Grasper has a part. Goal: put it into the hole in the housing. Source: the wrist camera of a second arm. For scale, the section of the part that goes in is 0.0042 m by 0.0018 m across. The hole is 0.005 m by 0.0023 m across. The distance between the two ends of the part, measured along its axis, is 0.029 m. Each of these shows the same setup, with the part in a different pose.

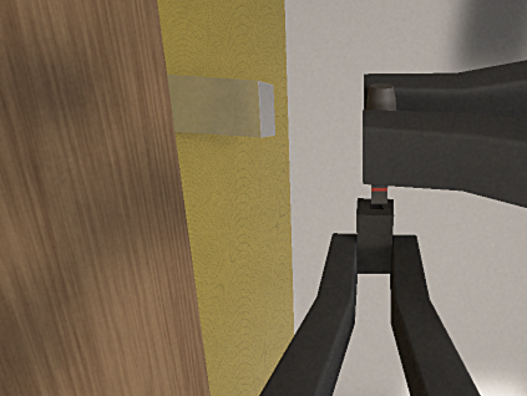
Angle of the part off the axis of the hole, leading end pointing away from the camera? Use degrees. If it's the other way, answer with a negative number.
-7.1
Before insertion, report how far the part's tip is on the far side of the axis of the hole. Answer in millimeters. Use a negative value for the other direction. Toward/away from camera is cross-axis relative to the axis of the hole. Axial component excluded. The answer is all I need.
-1.1
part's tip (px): (379, 202)

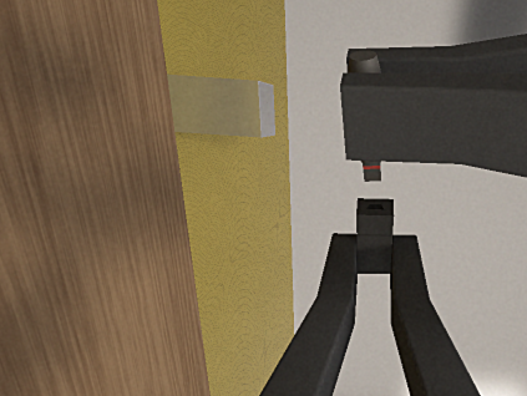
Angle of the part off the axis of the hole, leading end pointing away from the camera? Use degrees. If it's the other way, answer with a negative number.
4.0
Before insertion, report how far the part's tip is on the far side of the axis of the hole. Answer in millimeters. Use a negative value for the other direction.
-2.5
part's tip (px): (372, 179)

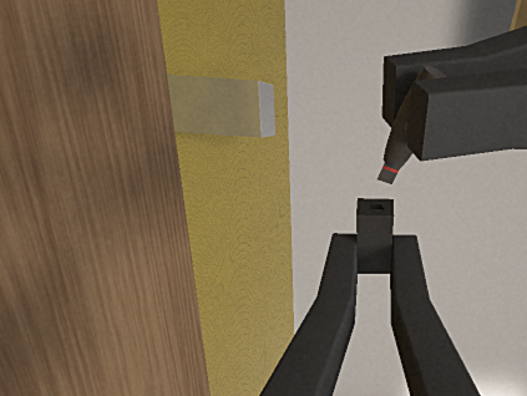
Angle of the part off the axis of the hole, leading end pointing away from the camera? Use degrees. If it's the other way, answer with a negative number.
0.9
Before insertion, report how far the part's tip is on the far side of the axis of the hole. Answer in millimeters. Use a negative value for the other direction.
1.4
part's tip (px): (384, 180)

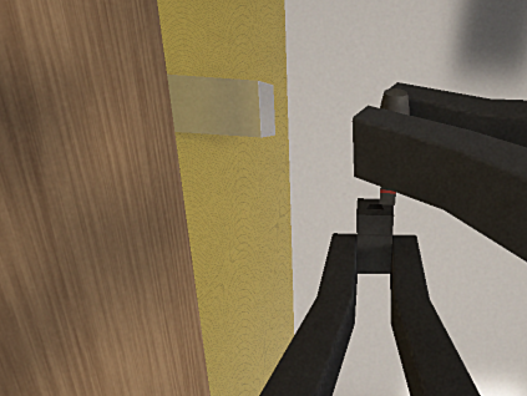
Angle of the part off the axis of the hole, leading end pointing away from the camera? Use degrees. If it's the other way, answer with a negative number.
-2.3
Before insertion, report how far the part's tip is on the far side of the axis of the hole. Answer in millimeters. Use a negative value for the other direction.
-0.2
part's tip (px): (387, 202)

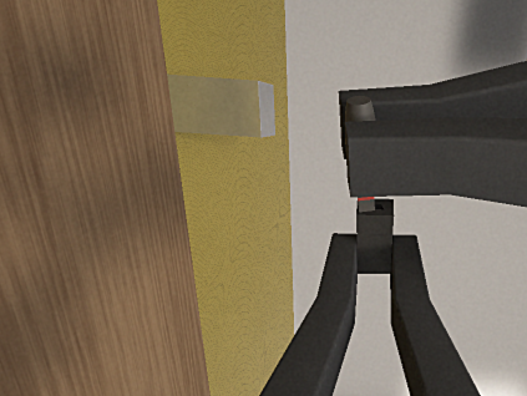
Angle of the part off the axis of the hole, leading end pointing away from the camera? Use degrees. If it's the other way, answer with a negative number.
-0.9
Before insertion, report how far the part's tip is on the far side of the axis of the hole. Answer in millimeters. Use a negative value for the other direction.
-2.2
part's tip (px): (366, 209)

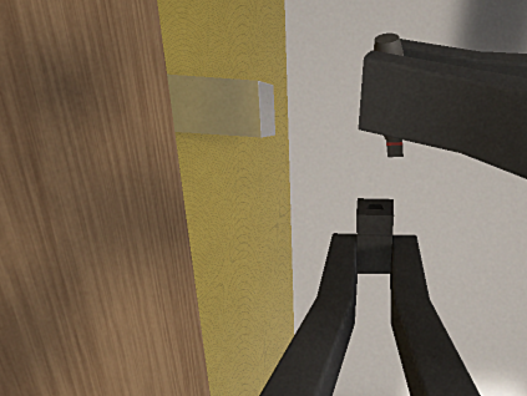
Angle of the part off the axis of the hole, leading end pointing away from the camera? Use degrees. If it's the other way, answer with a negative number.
6.5
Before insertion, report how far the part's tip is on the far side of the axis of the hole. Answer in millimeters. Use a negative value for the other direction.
8.1
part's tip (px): (395, 155)

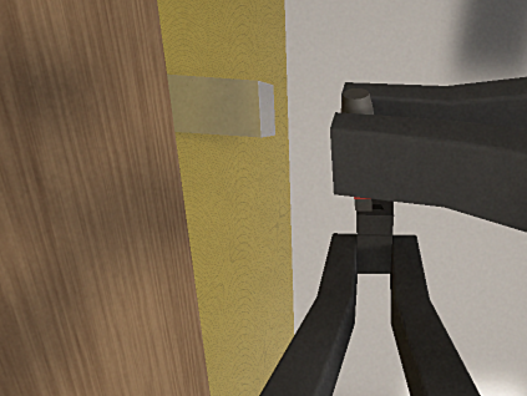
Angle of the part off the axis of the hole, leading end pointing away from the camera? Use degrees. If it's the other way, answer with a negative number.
2.0
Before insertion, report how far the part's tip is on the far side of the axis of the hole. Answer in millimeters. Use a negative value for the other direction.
-6.7
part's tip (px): (363, 208)
